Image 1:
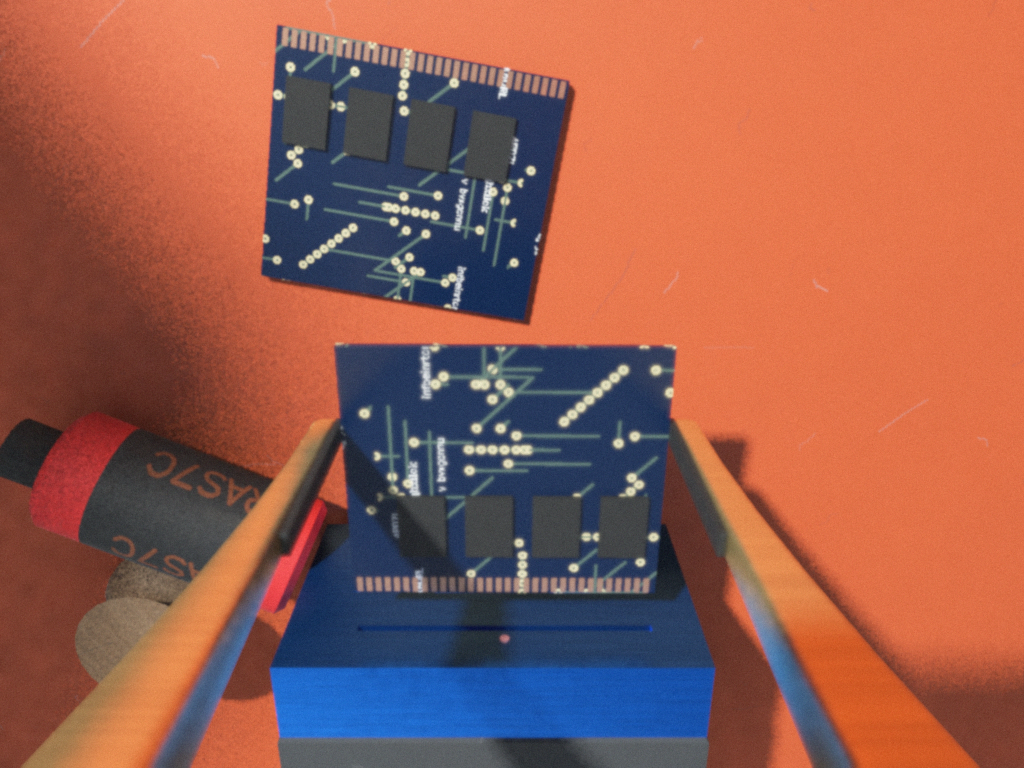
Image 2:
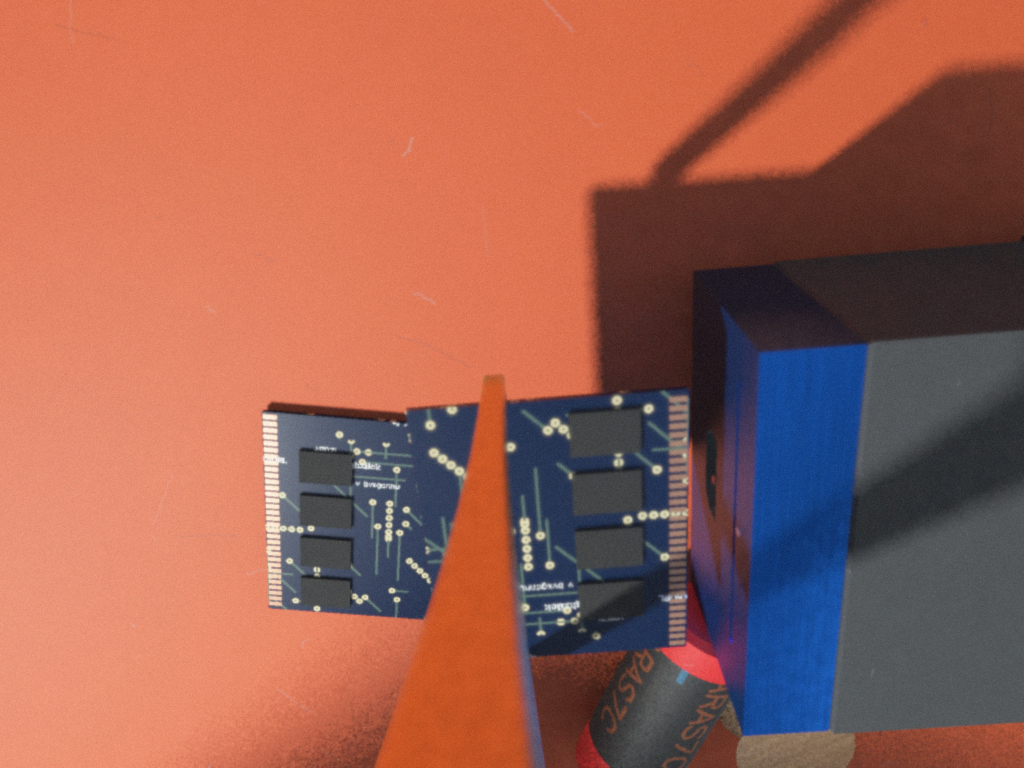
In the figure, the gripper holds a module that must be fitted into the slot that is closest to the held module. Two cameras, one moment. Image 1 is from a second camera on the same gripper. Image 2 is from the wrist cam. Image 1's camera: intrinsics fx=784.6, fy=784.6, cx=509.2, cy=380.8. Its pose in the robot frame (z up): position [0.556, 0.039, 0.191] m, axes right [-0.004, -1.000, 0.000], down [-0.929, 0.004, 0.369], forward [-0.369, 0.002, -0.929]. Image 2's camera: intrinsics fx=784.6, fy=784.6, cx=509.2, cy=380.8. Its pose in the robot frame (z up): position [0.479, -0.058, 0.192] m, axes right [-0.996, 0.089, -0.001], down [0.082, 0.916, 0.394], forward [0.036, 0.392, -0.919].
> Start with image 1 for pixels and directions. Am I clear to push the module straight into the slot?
Yes. It's lined up and straight, so push it straight in.
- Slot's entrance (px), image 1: [504, 628]
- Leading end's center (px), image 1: [504, 590]
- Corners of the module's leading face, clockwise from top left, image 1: [361, 587], [647, 589], [649, 593], [360, 592]
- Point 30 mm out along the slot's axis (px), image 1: [504, 511]
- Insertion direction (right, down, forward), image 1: [0.00, 0.93, 0.37]
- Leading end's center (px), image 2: [687, 525]
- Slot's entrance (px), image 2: [734, 521]
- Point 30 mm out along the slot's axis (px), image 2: [595, 531]
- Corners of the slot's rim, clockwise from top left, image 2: [737, 384], [740, 388], [731, 641], [729, 635]
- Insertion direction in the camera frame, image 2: [1.00, -0.08, -0.03]
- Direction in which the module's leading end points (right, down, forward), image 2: [1.00, -0.08, -0.02]
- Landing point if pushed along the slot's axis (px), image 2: [734, 522]
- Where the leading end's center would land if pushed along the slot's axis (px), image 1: [504, 628]
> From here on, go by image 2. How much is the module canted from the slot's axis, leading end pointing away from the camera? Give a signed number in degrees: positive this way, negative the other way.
1
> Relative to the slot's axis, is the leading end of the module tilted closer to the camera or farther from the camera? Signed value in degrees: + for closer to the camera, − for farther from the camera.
-1
